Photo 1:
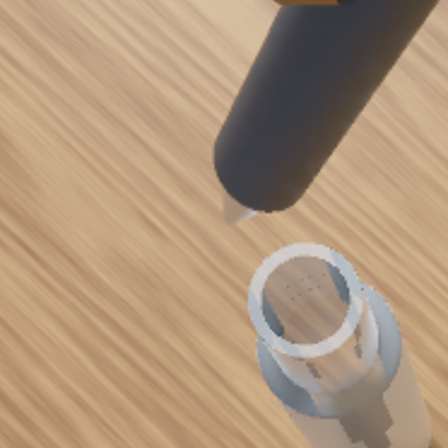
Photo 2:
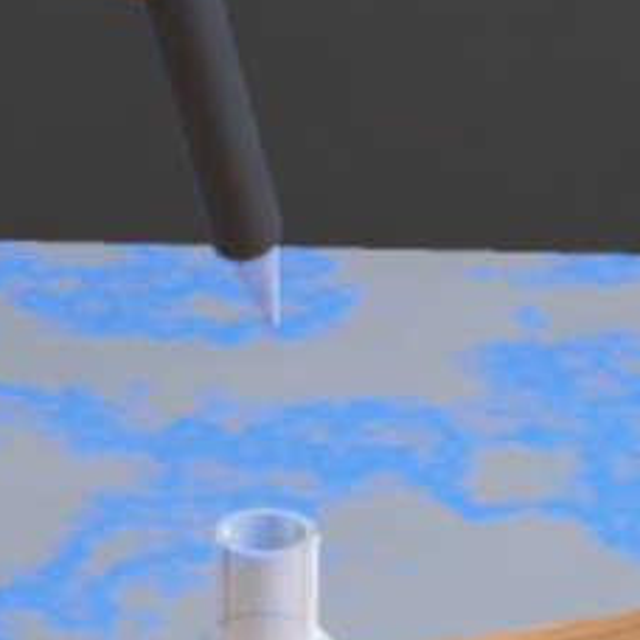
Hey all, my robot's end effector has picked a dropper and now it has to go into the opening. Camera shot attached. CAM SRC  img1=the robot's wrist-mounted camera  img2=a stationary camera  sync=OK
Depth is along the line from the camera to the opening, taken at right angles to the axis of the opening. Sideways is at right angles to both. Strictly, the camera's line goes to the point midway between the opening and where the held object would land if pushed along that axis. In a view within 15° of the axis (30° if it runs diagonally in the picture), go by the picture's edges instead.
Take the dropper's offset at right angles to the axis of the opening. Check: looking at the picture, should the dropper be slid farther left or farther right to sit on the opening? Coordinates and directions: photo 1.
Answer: Farther right
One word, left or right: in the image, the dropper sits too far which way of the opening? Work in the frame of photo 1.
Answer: left
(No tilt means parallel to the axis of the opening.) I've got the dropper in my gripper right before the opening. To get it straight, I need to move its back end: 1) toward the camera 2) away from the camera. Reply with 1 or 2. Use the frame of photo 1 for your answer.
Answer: 2
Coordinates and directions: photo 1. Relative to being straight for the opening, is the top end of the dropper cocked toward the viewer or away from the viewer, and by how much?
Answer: Toward the viewer, 13°
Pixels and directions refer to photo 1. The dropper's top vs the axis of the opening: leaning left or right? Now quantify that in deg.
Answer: Right, 19 degrees
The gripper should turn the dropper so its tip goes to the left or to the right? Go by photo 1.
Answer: So the tip goes to the right.
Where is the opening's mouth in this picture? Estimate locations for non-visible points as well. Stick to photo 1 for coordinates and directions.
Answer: [305, 300]
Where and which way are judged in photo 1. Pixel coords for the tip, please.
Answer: [229, 217]
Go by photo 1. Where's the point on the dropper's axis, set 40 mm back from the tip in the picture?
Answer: [318, 67]
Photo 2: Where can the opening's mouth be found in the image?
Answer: [265, 532]
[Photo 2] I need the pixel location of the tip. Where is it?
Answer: [271, 324]
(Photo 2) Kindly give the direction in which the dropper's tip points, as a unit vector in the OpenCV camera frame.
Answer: [0.26, 0.57, 0.78]
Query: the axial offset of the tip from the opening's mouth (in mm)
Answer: 31 mm
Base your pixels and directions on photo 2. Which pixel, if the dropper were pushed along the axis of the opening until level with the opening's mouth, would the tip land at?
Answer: [268, 521]
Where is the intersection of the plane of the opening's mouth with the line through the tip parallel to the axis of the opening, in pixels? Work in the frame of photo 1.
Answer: [281, 308]
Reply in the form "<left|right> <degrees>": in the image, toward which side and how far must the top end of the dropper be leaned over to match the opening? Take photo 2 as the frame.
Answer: right 12
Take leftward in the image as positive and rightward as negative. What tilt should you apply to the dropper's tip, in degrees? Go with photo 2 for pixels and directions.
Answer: 12°
